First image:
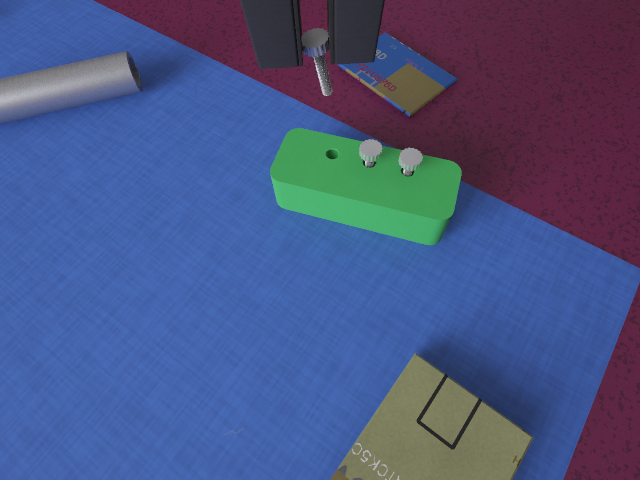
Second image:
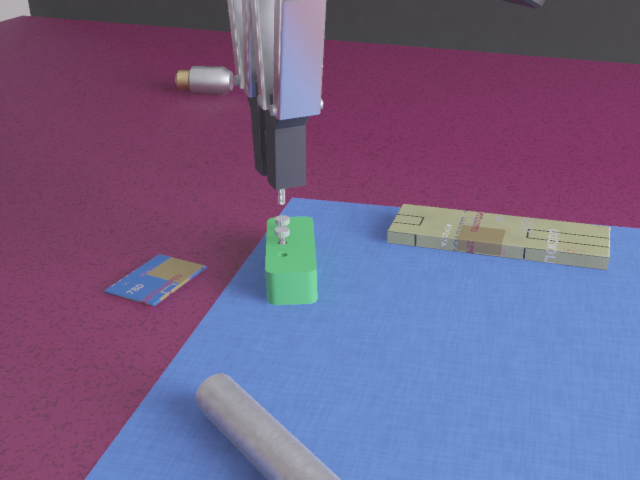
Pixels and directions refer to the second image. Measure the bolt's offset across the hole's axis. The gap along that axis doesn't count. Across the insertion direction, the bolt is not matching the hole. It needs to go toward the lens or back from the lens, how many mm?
Back from the lens, 0.9 mm.
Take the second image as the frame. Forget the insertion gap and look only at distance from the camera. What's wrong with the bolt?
Too close to the camera.
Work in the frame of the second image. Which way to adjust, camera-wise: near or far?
Far.
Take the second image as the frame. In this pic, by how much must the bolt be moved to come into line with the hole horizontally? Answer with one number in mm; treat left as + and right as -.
+0.7 mm
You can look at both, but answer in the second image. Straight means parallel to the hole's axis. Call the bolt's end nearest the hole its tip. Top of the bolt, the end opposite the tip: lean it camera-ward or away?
Away
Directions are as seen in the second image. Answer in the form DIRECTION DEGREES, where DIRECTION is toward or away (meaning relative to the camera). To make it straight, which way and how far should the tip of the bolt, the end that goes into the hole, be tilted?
toward 9
